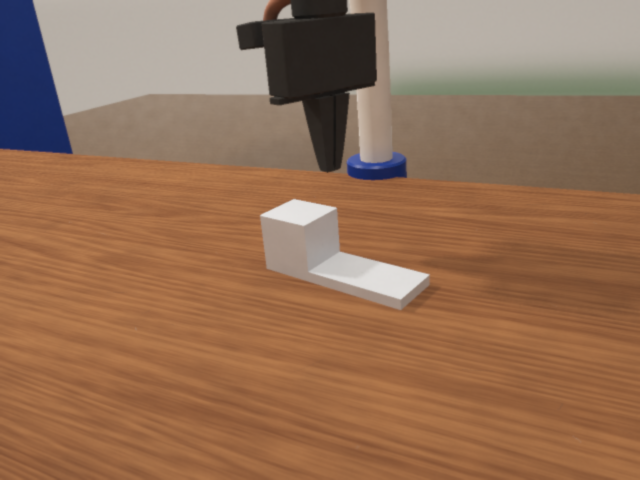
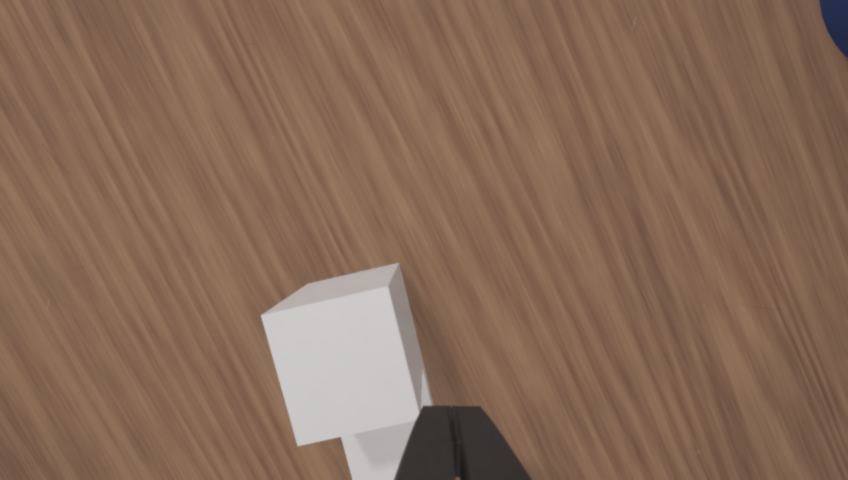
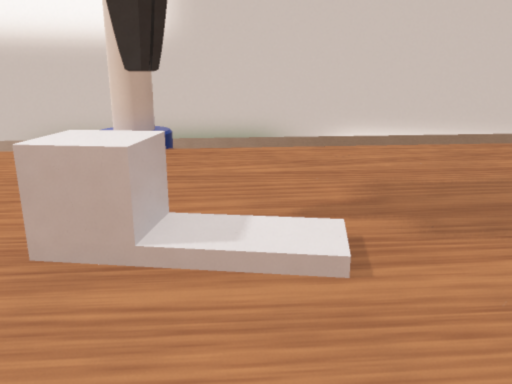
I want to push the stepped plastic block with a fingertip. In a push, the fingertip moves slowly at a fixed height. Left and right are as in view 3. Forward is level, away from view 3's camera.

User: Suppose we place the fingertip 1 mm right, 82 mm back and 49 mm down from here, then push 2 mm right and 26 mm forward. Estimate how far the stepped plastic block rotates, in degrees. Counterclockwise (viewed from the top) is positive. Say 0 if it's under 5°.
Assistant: 0
